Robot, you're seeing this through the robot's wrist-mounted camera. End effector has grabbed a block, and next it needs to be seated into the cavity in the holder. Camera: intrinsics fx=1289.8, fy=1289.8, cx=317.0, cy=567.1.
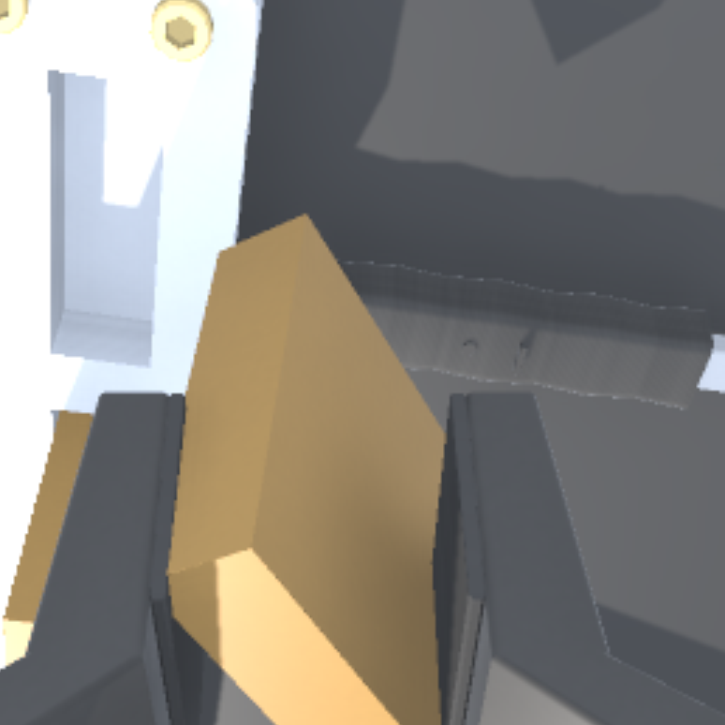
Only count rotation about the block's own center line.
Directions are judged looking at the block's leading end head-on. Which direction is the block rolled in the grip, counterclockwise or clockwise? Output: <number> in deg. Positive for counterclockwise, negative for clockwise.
-29
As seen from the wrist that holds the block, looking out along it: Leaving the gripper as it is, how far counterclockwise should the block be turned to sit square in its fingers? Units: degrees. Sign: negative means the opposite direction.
-29
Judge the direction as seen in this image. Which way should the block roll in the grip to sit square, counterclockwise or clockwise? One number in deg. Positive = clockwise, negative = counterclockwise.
29
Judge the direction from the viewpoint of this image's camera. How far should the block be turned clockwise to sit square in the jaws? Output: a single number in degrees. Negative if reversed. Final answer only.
29
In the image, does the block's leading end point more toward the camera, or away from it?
Away
